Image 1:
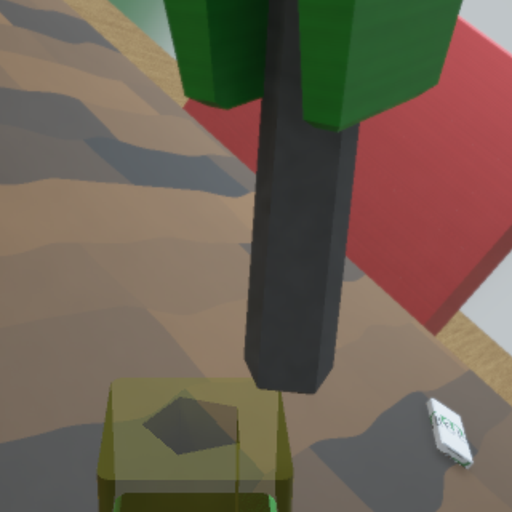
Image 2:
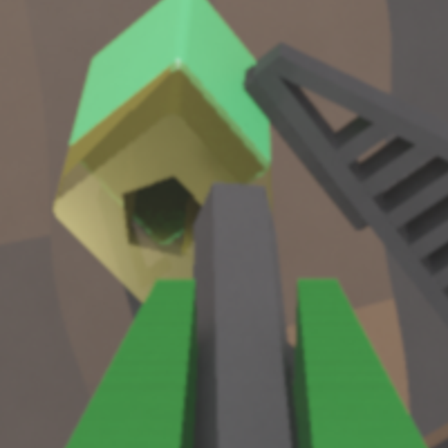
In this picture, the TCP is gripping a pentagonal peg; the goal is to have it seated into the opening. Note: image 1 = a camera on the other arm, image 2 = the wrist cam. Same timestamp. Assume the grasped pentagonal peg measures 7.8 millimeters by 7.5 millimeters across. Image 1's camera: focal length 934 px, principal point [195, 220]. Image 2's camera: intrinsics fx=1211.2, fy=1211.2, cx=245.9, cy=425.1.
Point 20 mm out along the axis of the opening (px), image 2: [151, 326]
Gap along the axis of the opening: 6 mm
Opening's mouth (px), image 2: [163, 217]
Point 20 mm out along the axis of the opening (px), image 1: [195, 219]
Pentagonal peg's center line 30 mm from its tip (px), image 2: [245, 396]
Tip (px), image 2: [235, 215]

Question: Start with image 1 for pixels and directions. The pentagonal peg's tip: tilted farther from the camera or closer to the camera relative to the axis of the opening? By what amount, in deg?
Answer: 0°
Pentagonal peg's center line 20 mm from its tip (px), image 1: [306, 152]

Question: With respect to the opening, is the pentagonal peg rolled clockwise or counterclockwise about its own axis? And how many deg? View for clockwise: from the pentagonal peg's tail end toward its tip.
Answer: Clockwise, 26°
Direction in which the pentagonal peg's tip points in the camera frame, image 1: [-0.04, 0.93, 0.37]
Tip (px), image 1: [287, 373]

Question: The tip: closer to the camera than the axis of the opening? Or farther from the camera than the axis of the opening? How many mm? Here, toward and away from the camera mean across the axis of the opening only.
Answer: Closer, 1 mm

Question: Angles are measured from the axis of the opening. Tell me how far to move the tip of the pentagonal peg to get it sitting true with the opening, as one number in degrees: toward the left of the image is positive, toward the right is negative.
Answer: -2°

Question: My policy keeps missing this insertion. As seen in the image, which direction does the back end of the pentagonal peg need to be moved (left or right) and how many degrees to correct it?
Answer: Left, 2 degrees
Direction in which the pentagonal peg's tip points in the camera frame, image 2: [-0.03, -0.59, 0.81]
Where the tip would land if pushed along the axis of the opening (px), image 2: [236, 184]
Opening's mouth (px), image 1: [195, 424]
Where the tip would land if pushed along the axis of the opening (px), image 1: [284, 435]
